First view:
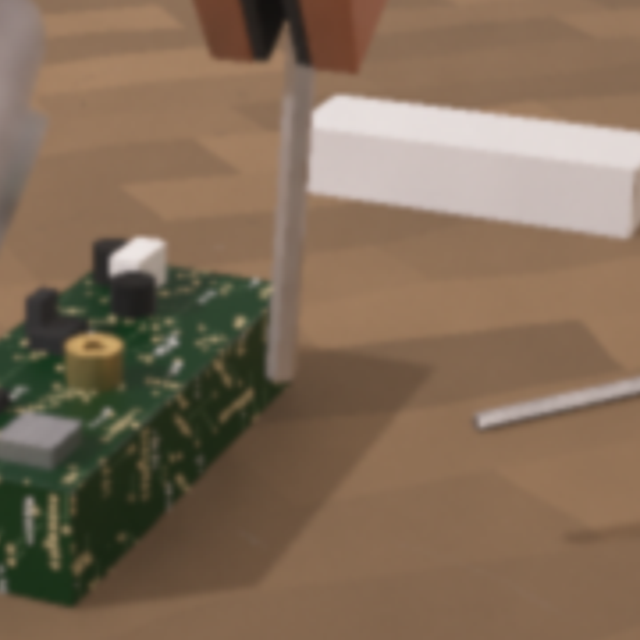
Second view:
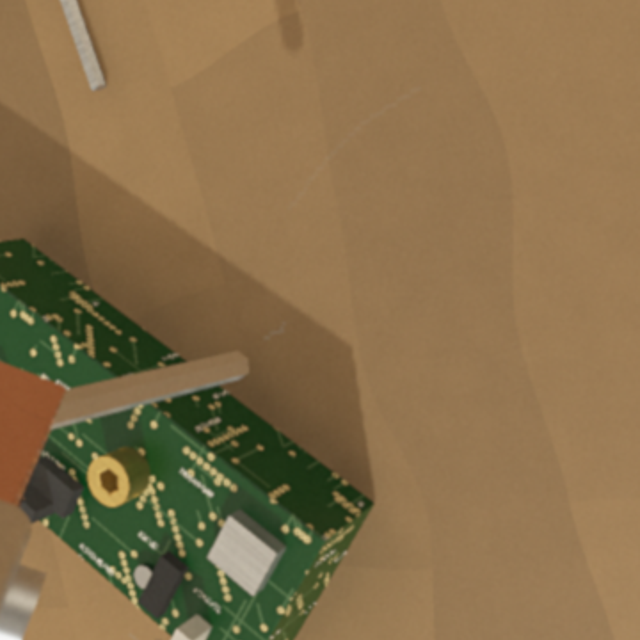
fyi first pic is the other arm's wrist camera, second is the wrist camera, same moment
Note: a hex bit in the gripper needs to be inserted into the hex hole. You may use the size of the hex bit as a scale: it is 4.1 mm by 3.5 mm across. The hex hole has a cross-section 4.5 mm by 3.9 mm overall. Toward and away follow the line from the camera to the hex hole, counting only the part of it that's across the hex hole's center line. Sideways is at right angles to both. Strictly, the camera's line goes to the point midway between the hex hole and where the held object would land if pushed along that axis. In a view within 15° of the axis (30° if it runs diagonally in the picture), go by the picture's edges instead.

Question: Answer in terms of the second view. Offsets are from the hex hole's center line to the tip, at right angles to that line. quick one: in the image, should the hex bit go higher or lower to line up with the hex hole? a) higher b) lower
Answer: b

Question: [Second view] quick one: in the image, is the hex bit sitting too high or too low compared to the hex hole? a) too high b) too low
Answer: a

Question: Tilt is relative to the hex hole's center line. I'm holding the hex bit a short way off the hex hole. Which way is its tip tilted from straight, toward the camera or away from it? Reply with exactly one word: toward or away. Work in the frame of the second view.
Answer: toward

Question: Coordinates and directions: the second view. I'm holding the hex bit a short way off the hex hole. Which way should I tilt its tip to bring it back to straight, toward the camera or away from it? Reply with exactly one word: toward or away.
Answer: away

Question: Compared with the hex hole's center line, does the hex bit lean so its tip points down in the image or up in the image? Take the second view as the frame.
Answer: down

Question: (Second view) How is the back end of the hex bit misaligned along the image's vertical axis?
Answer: Tilted up

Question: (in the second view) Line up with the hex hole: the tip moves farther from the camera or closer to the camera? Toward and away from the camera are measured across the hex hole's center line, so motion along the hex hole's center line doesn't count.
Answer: farther

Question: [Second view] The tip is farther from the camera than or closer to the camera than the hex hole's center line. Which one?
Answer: closer
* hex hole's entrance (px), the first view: (94,345)
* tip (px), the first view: (280,378)
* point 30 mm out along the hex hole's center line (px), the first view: (90,151)
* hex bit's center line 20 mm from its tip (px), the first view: (289,235)
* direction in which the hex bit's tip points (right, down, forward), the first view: [-0.03, 0.91, 0.41]
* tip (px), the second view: (239,364)
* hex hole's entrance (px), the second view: (108,481)
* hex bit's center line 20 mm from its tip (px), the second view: (143,388)
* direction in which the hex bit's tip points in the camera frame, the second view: [0.55, -0.12, 0.82]
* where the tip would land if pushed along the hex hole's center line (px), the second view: (263,356)
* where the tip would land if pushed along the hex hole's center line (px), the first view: (279,422)

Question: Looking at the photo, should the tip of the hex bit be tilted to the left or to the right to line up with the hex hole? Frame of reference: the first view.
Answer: To the right.

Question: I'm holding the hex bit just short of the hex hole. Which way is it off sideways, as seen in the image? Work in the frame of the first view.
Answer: Right.

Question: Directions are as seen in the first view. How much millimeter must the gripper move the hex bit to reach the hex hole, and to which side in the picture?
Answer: 26.9 mm to the left

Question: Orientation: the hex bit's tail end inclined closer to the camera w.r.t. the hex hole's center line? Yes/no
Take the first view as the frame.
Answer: no

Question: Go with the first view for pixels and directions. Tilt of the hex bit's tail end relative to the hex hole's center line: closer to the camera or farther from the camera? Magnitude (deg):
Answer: 4.6 degrees farther
